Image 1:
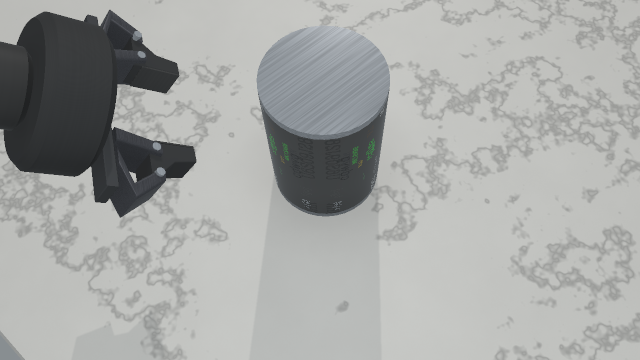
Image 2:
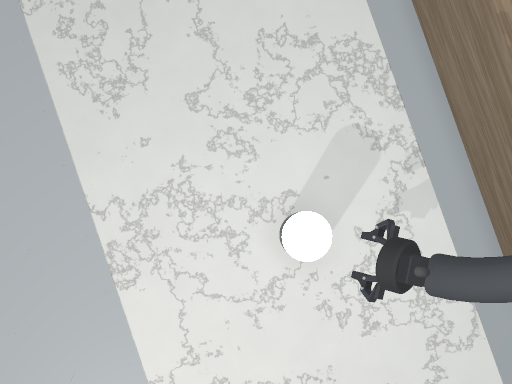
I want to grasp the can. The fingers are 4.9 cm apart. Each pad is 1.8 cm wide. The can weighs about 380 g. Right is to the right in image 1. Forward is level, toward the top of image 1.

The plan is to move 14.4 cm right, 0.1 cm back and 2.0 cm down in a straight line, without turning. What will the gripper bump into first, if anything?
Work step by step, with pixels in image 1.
Path of the gripper's tip: (179, 118) to (425, 134)
Height above the table: 9.2 cm to 7.2 cm
After 4.9 cm, a finger hits the can at (264, 81).
Answer: The can
